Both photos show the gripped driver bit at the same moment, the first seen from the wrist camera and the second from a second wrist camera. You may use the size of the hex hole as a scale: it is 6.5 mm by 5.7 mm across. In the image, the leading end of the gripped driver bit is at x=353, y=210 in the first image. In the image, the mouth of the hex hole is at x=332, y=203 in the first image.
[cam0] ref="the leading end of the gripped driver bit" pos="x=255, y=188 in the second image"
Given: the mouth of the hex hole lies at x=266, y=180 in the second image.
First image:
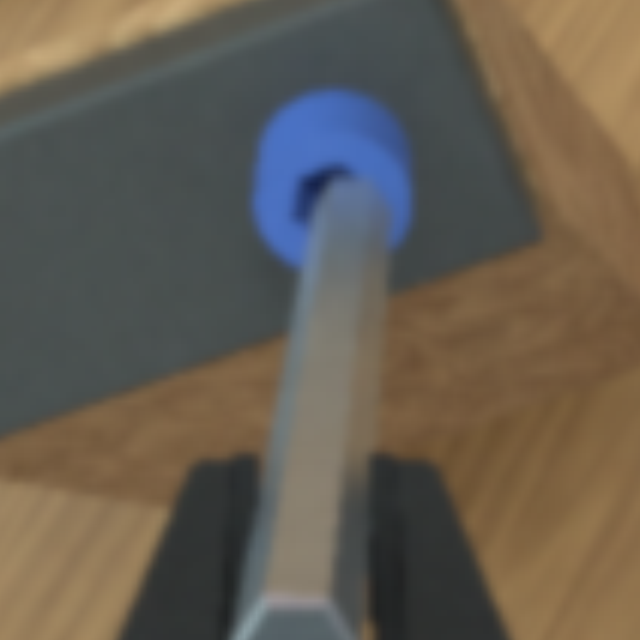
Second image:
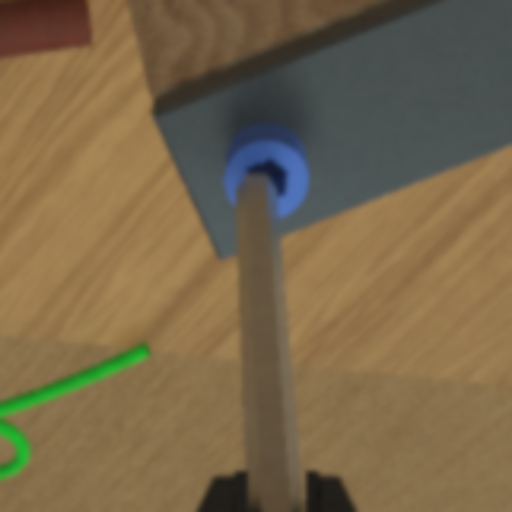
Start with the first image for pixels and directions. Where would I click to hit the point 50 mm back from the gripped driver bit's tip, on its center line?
x=326, y=416
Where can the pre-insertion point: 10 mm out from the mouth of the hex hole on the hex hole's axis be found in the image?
x=330, y=261
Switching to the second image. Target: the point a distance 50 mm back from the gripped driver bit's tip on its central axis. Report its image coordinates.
x=270, y=431
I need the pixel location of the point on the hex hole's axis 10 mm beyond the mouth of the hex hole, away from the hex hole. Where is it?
x=267, y=206
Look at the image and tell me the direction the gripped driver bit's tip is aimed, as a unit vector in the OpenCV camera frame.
[-0.05, -0.46, 0.89]
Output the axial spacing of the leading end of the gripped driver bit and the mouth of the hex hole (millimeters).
2 mm
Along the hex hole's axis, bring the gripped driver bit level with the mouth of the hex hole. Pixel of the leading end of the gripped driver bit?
x=255, y=183
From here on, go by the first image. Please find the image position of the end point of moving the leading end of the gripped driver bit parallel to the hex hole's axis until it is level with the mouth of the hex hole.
x=353, y=199
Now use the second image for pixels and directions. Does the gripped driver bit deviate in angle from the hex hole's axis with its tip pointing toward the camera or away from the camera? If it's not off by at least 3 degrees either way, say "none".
toward
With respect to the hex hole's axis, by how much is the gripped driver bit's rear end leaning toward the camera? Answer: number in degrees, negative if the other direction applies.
-11.1
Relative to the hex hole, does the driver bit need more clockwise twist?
No.
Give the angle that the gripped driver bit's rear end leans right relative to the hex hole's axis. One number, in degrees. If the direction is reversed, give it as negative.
1.1
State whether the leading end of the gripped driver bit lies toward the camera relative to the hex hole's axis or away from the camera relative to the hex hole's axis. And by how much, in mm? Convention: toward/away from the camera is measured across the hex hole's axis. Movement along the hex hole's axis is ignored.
0 mm
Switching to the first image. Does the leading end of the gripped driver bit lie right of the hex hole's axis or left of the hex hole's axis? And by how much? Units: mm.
right, 2 mm
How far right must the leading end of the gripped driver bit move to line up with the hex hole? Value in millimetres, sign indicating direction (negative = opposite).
-2
